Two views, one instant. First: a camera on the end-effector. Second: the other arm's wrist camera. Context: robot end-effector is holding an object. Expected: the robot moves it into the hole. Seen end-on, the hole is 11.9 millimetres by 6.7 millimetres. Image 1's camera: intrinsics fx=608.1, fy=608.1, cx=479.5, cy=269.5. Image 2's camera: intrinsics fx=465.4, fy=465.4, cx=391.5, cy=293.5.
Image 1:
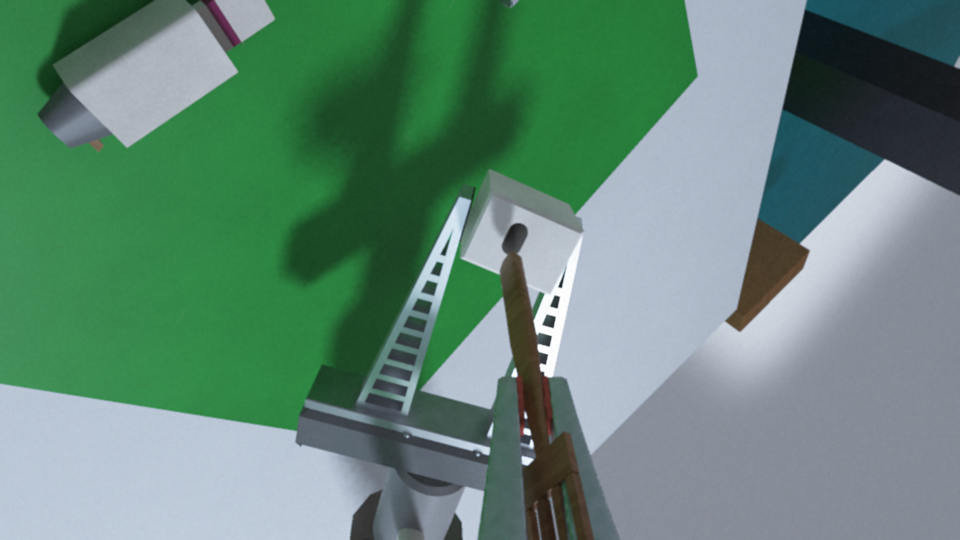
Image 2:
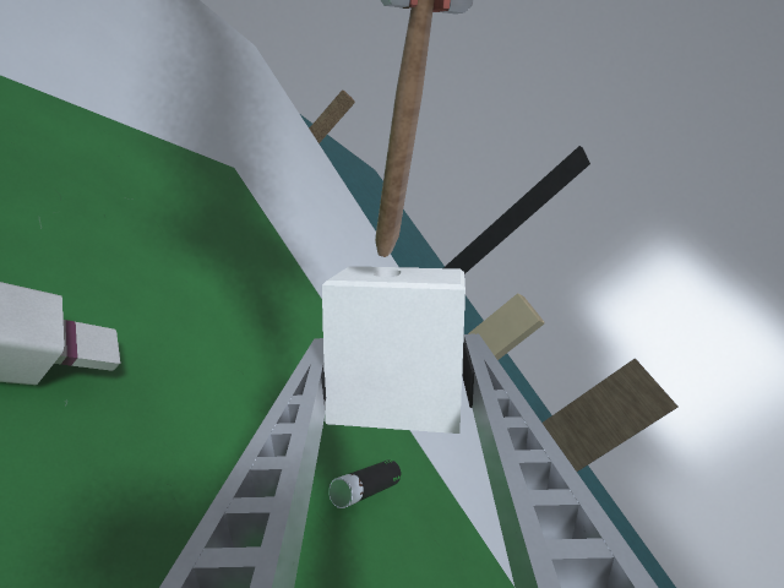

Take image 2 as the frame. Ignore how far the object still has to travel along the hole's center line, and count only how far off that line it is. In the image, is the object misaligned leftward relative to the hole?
Yes
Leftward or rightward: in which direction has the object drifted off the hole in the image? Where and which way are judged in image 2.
Leftward
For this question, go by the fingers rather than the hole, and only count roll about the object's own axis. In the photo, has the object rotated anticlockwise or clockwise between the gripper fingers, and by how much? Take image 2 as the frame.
It has rotated 32° clockwise between the fingers.
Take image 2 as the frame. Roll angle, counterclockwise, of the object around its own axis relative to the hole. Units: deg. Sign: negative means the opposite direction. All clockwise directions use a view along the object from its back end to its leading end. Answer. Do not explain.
-7
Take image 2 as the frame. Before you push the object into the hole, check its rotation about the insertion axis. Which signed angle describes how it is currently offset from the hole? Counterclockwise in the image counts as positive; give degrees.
-7°
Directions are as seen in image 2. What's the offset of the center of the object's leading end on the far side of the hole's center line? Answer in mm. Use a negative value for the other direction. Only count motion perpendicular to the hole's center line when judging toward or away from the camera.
-5.0
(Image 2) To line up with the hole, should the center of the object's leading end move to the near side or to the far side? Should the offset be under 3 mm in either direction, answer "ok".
far side
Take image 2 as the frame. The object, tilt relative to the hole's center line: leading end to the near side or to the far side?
far side
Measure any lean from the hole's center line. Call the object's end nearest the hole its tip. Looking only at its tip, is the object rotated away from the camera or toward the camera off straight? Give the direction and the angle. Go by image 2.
Away from the camera, 16°
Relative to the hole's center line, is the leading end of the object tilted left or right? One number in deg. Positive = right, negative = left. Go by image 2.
-8
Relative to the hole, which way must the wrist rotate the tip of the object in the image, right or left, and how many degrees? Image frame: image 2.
Right, 8 degrees
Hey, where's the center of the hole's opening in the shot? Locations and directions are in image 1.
[514, 239]
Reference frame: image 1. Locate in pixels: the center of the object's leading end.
[509, 258]
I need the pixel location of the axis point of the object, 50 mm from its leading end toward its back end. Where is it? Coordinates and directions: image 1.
[528, 371]
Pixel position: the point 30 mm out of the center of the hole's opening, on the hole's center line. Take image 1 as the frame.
[520, 270]
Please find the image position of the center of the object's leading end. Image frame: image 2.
[385, 252]
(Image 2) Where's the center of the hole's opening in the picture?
[387, 273]
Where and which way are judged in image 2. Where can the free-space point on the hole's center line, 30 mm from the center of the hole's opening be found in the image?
[388, 156]
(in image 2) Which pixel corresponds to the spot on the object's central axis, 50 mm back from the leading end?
[419, 28]
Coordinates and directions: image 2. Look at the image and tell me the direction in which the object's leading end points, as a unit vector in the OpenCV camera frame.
[-0.15, 0.87, 0.46]
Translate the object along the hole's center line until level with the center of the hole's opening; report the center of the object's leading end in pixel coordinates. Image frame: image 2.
[384, 276]
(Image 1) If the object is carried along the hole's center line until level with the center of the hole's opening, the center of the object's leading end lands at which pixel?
[508, 252]
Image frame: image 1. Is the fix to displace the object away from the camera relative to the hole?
No
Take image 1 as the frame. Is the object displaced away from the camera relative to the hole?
Yes
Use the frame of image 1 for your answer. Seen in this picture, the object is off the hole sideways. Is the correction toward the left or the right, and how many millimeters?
Toward the right, 2.8 mm
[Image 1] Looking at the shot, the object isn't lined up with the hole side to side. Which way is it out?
Left
